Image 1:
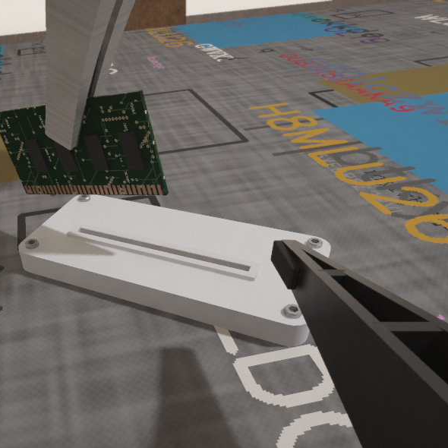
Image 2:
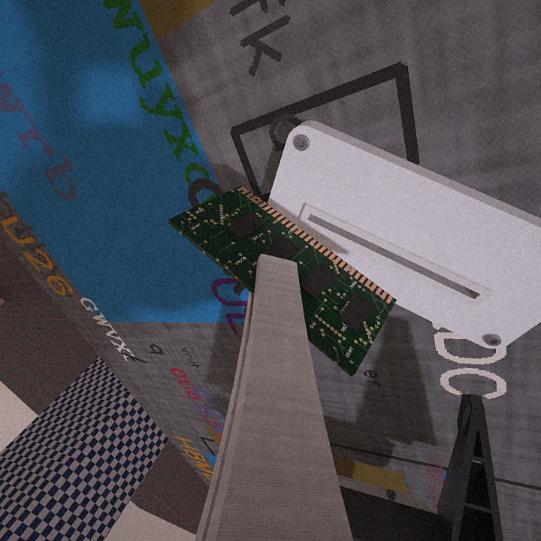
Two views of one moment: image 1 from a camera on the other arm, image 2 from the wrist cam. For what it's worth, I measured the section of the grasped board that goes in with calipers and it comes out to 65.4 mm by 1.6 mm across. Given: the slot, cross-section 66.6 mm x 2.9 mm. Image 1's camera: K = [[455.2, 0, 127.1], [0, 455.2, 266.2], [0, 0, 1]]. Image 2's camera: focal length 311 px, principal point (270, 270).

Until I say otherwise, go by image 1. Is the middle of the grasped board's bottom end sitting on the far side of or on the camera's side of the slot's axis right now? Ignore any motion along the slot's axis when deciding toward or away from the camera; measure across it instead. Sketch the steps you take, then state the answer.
Image 1: leading end at (90, 194), slot at (156, 247)
Image 2: leading end at (313, 239), slot at (389, 255)
Let g be the gap along the axis, d the offset away from image 1's camera, and s the offset to the right in image 1
s ≈ -22.5 mm
In image 1 it looks 20.3 mm out along the axis: 0.82 g + 0.57 d + 0.05 s = 20.3
In image 2 it looks -1.3 mm out along the axis: 0.53 g - 0.84 d - 0.14 s = -1.3
Solving: g = 15.6 mm, d = 15.1 mm
Answer: far side
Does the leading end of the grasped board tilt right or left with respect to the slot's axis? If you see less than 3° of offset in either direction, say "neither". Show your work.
Leading end at (90, 194)
10 mm back along its center line: (81, 168)
If it were straight, that would be at (86, 168)
The difference has a component of 6.0 px left
At about 2.84 px/mm, that's 6.0 / 2.84 = 2.1 mm
Its rear end leans asin(2.1 / 10) = 12° that way, so its leading end points right
Answer: right
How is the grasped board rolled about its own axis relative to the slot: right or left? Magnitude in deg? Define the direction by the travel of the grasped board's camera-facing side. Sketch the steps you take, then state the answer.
Across its leading end, its midline runs from (30, 193) to (164, 194)
Matched to the slot, that would run from (26, 196) to (167, 191)
So it's rolled about 4° left
Answer: 4° left
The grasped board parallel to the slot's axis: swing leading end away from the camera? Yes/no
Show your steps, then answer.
Leading end at (90, 194)
10 mm back along its center line: (81, 168)
If it were straight, that would be at (86, 168)
The difference has a component of 0.8 px away from the camera
At about 1.21 px/mm, that's 0.8 / 1.21 = 0.7 mm
Its rear end leans asin(0.7 / 10) = 4° that way, so its leading end points towards the camera
Answer: yes
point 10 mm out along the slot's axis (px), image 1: (156, 223)
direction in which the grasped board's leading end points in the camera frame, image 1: [0.28, 0.80, 0.53]
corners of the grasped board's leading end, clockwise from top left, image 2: (244, 186), (393, 297), (390, 300), (243, 190)
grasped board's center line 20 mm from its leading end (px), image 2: (280, 268)
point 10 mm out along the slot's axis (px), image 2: (386, 270)
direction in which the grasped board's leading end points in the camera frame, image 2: [0.58, -0.48, 0.66]
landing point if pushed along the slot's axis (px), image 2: (325, 219)
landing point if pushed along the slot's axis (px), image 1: (94, 230)
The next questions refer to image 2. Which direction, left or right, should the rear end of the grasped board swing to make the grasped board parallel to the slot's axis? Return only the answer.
right
